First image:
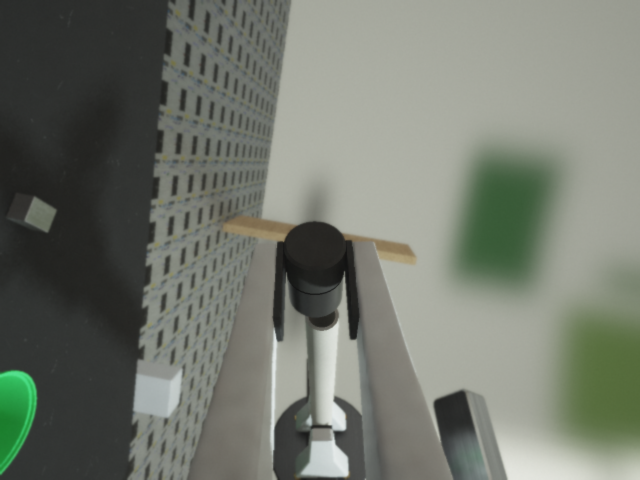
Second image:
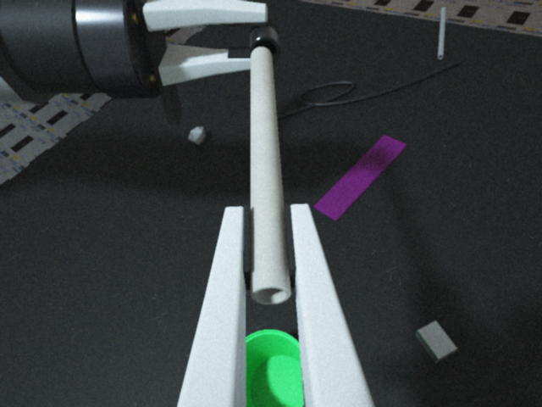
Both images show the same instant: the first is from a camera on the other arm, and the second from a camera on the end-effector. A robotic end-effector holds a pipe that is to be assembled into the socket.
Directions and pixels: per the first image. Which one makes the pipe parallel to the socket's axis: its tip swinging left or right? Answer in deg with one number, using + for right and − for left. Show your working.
Tip at [321, 315]
50 mm back along its center line: [321, 373]
If it were straight, that would be at [321, 373]
The difference has a component of 0.0 px right
At about 2.4 px/mm, that's 0.0 / 2.4 = 0.0 mm
Its back end leans asin(0.0 / 50) = 0° that way
Answer: 0
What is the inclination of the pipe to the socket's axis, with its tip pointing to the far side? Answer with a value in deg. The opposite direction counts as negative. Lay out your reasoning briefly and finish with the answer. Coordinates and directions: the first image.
Tip at [321, 315]
50 mm back along its center line: [321, 373]
If it were straight, that would be at [321, 373]
The difference has a component of 0.3 px to the far side
At about 2.35 px/mm, that's 0.3 / 2.35 = 0.1 mm
Its back end leans asin(0.1 / 50) = 0° that way
Answer: 0
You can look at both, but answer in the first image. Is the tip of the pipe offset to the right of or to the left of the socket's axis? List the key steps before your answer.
Tip at [321, 315], socket at [315, 294]
Gap along the axis ≈ 9.5 mm
Pushed straight in, it lands at [321, 300]
Its miss has a component of 6.2 px right
Scale that way ≈ 3.26 px/mm
Offset = 6.2 / 3.26 = 1.9 mm
Answer: Right
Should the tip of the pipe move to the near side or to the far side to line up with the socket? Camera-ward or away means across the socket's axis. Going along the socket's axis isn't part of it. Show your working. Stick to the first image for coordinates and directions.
The first image: tip at [321, 315], socket at [315, 294]
The second image: tip at [261, 57], socket at [265, 52]
Let g be the gap along the axis, d the offset away from the first image's camera, and s the offset to the right in the first image
s ≈ 1.9 mm
In the first image it looks 6.8 mm out along the axis: 0.52 g - 0.85 d + 0.01 s = 6.8
In the second image it looks -2.1 mm across the axis (right is positive): 1.0 d = -2.1
Solving: g = 9.6 mm, d = -2.1 mm
Answer: Far side
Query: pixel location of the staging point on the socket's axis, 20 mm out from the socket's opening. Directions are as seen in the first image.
[316, 324]
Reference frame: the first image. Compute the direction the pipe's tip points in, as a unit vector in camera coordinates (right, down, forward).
[0.00, -0.62, -0.78]
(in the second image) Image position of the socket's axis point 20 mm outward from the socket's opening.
[266, 70]
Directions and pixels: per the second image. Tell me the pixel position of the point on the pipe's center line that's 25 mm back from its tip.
[262, 82]
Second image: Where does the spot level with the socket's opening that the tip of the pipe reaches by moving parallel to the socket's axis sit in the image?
[261, 48]
